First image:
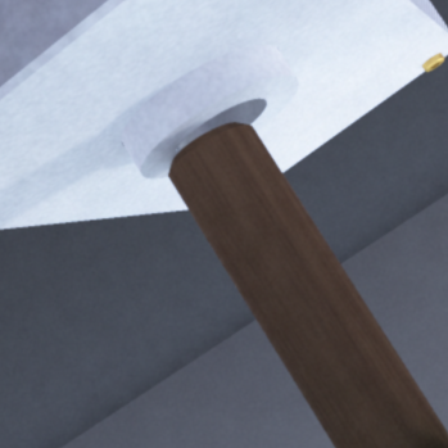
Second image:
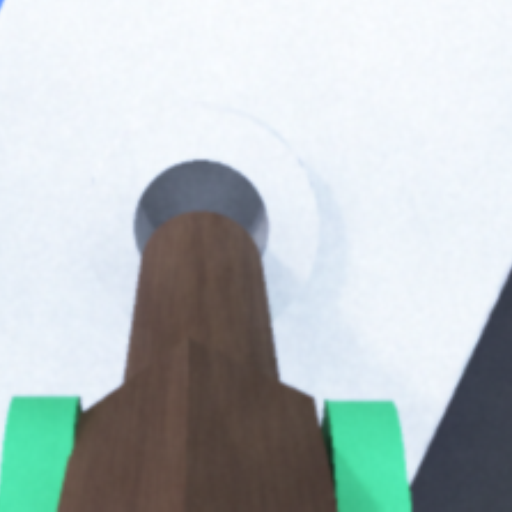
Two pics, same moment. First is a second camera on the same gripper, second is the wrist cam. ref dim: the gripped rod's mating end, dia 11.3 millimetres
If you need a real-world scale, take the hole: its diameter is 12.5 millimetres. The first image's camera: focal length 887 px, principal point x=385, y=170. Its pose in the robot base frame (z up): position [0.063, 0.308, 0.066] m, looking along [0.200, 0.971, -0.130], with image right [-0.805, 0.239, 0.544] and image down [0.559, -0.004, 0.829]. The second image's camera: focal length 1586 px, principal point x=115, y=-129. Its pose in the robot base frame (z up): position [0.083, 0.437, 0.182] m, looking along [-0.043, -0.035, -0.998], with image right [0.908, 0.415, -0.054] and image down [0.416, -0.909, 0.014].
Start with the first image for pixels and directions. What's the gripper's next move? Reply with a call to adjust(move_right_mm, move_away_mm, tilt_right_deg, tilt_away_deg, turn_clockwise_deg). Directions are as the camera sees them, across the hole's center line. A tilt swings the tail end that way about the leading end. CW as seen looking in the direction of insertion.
adjust(2.5, 2.5, 0, 0, 0)
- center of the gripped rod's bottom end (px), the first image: x=206, y=144
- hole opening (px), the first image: x=222, y=128
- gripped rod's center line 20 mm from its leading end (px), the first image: x=298, y=290
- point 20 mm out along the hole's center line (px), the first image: x=311, y=270
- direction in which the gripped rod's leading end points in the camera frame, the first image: [-0.54, -0.83, 0.13]
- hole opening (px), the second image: x=201, y=227
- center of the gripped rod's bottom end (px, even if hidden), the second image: x=201, y=270
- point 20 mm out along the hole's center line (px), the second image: x=201, y=287
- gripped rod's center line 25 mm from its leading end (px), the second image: x=201, y=358
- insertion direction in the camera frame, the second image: [0.05, -0.01, 1.00]
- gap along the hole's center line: 1.3 mm
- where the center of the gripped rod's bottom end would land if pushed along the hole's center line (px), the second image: x=201, y=266
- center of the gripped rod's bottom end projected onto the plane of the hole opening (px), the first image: x=200, y=134
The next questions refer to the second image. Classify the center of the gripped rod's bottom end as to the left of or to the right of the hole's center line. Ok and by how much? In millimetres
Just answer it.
0.0 mm
